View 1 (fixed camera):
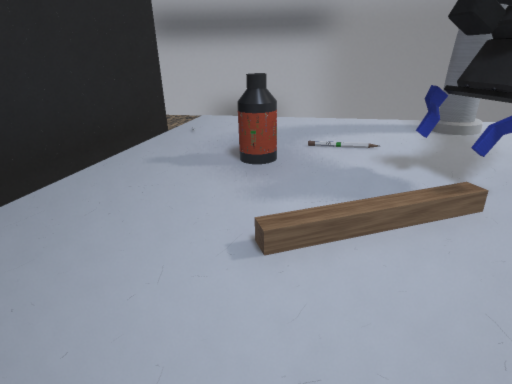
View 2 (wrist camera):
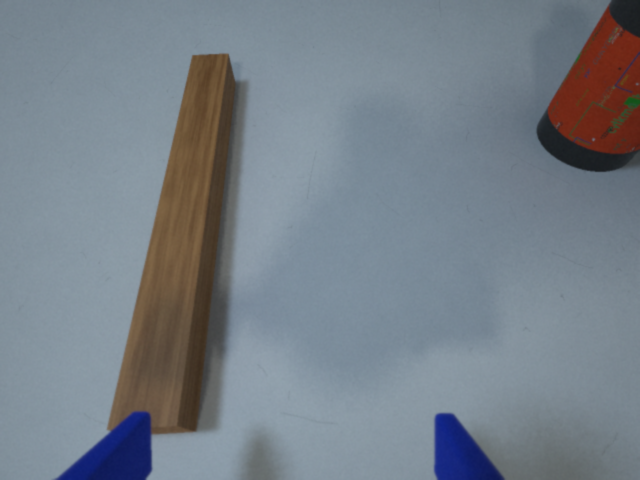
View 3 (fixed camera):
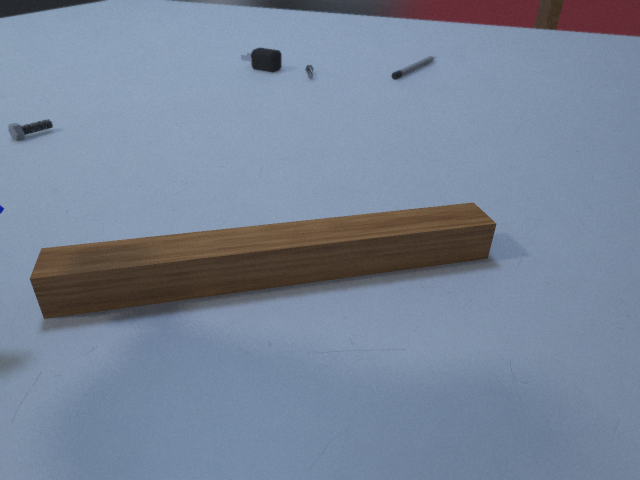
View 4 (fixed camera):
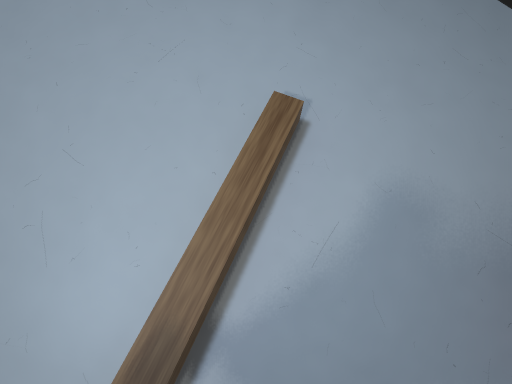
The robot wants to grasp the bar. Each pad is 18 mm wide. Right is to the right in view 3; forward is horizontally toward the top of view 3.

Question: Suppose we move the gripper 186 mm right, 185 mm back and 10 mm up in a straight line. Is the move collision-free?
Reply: No.
